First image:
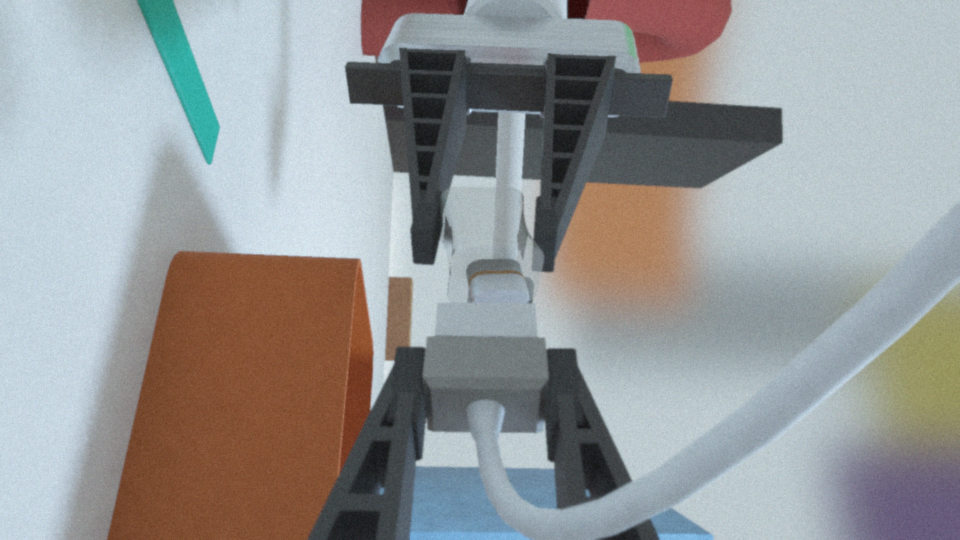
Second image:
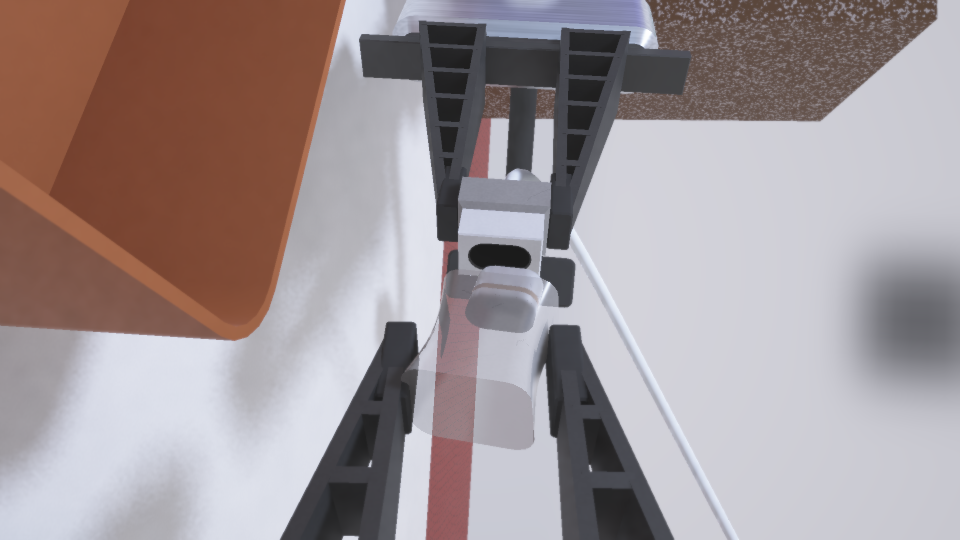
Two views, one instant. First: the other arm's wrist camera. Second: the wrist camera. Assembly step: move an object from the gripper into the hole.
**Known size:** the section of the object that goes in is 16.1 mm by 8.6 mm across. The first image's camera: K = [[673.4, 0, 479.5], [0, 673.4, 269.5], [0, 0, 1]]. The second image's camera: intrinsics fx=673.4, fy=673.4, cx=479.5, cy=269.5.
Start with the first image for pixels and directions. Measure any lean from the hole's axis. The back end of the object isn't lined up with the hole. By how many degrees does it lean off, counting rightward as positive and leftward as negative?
-9°
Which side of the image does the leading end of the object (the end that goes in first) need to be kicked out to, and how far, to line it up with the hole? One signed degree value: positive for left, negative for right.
9°
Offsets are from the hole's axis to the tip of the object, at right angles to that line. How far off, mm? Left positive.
-4 mm
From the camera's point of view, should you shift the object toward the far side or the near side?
The near side
